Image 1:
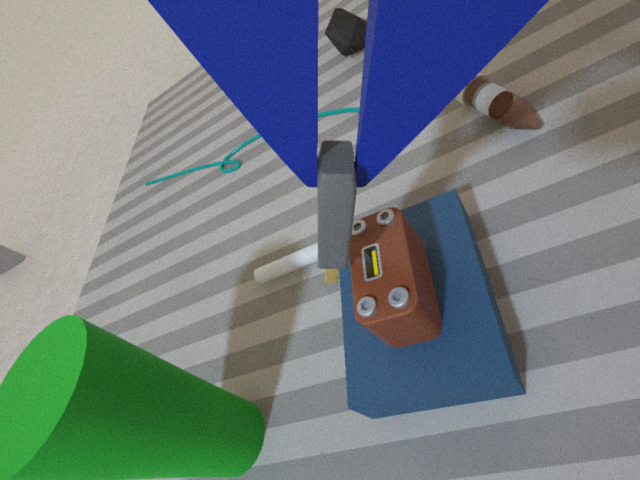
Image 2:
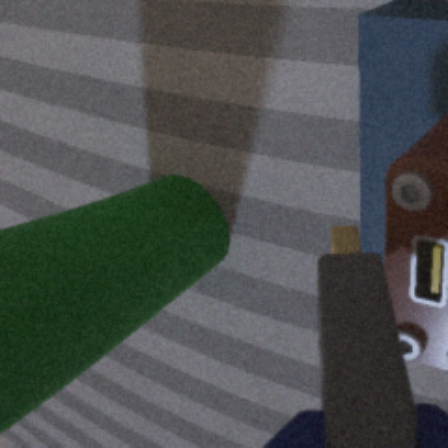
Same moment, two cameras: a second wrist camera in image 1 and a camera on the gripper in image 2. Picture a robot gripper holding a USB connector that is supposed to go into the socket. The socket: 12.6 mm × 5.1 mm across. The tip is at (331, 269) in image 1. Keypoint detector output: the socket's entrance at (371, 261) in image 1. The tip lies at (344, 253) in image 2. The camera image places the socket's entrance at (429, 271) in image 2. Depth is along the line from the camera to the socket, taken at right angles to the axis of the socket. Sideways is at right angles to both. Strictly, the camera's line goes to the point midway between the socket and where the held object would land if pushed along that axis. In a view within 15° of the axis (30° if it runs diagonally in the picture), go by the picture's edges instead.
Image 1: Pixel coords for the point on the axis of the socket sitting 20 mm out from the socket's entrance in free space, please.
(343, 233)
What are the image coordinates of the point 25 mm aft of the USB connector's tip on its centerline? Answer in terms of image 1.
(333, 226)
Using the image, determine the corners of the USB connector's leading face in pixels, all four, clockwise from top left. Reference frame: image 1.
(324, 255), (336, 255), (337, 283), (325, 283)
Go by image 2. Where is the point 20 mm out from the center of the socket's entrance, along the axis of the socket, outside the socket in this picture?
(376, 336)
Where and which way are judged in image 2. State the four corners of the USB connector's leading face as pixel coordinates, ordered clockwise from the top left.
(331, 225), (357, 224), (356, 279), (331, 280)
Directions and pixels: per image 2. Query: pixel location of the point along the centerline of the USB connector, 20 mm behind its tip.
(352, 319)
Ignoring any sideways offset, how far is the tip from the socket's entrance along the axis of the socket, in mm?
2.2 mm
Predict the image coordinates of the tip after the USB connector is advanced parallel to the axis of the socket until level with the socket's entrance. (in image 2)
(350, 247)
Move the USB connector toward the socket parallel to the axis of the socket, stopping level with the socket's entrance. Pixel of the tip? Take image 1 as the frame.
(334, 271)
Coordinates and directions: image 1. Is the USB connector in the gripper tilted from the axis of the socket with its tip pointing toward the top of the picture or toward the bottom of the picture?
down
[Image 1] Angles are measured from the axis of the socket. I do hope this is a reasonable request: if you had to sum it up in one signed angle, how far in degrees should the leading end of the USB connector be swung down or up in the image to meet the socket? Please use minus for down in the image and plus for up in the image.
+26°
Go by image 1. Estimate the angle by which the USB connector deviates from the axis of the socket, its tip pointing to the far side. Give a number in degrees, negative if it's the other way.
20
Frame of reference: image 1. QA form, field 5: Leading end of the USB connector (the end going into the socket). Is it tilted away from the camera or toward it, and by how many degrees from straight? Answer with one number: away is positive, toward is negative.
20°
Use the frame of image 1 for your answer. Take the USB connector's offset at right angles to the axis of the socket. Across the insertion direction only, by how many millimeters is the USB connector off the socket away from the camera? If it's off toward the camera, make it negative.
+9.6 mm
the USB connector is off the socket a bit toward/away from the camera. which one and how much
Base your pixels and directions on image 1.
away, 9.6 mm
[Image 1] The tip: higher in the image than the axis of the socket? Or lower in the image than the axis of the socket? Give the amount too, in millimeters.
11.9 mm lower
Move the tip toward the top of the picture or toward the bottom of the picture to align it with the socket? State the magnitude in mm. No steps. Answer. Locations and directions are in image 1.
11.9 mm up
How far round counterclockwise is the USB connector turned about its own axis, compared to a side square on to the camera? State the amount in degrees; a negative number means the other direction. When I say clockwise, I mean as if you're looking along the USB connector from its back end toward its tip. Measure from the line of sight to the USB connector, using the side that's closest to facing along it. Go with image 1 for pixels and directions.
4
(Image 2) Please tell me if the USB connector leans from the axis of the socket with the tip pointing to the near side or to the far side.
far side
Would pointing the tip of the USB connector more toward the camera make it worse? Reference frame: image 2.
No
